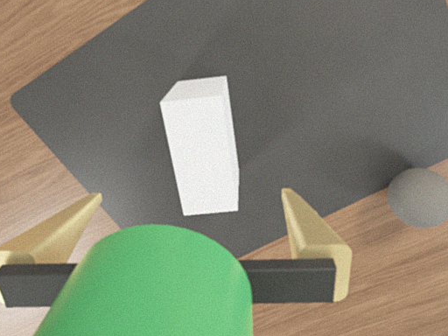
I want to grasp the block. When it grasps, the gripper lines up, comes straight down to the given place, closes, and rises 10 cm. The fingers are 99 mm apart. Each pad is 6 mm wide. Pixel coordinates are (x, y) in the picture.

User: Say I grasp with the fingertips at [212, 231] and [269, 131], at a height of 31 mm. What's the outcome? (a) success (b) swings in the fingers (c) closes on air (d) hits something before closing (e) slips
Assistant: e
